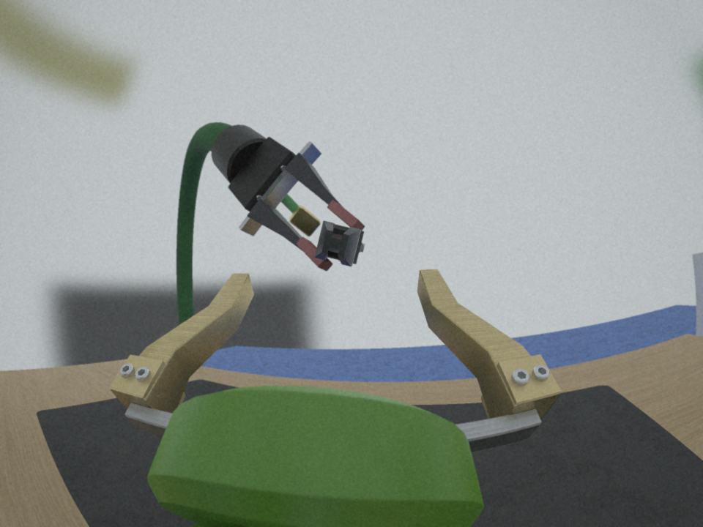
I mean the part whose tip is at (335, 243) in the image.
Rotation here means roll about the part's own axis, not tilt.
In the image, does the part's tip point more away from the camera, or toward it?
toward
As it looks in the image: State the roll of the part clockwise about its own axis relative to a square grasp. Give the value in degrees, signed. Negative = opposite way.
-27
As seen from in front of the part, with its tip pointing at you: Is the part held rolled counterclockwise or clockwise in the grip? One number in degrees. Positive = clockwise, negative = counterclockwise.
-27
